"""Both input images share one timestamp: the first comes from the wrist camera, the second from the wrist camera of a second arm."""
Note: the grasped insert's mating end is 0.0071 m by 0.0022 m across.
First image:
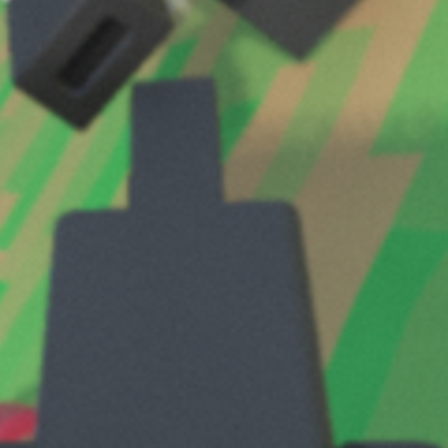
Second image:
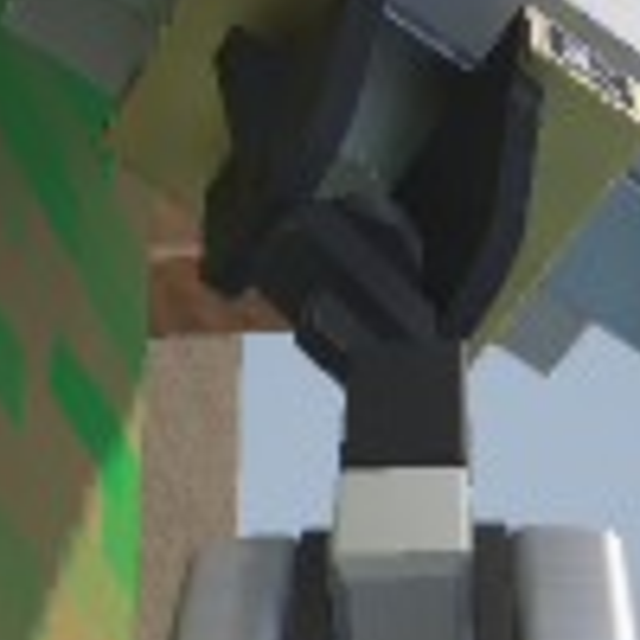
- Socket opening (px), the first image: [92, 56]
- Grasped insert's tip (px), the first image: [173, 88]
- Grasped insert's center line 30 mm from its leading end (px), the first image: [181, 391]
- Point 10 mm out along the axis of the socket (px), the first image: [105, 111]
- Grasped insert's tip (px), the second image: [334, 363]
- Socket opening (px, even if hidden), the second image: [412, 421]
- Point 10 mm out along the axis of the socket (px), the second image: [414, 362]
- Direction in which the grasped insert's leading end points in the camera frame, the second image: [0.01, 0.34, -0.94]
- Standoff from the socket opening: 3.9 mm
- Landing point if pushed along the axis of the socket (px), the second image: [332, 386]
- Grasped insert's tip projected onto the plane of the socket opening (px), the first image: [166, 67]
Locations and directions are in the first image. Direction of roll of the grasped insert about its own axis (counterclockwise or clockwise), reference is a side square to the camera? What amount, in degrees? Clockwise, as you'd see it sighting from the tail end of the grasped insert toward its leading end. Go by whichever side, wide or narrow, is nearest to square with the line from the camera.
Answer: Counterclockwise, 6°
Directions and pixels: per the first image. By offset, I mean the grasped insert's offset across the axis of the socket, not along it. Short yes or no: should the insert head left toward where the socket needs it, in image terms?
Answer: Yes
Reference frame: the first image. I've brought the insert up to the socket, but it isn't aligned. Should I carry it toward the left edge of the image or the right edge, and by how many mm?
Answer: The left edge, 5.8 mm
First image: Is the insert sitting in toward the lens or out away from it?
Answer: out
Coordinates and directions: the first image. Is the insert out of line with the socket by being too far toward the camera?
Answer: No
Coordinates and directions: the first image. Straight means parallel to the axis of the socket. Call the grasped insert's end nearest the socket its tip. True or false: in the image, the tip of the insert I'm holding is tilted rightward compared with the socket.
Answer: True
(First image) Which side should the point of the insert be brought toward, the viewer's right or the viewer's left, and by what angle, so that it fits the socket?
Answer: The viewer's left, 11°
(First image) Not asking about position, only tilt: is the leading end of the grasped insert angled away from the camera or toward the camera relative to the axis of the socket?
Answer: Toward
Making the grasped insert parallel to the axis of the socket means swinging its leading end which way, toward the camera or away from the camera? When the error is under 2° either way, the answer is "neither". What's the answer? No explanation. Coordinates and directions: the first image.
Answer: Away
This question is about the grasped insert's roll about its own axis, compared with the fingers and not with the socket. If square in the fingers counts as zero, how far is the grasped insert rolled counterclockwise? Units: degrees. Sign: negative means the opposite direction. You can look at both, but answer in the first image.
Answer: 11
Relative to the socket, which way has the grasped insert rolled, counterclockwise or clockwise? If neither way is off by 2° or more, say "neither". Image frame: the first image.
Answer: Clockwise
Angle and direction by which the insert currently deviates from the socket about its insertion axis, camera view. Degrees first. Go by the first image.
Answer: 42° clockwise
